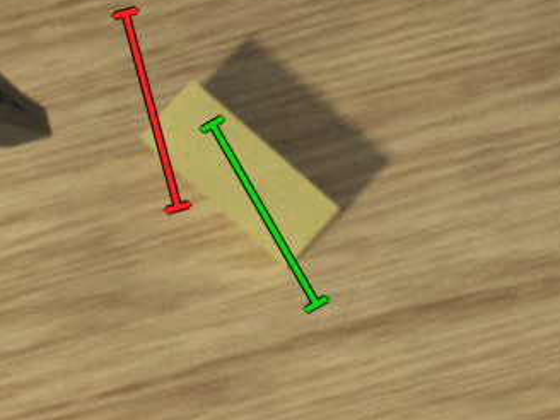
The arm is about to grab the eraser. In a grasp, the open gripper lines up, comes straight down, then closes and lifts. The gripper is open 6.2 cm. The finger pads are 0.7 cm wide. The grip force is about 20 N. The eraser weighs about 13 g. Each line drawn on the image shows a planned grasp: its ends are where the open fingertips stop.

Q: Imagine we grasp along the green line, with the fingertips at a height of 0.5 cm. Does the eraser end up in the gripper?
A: No
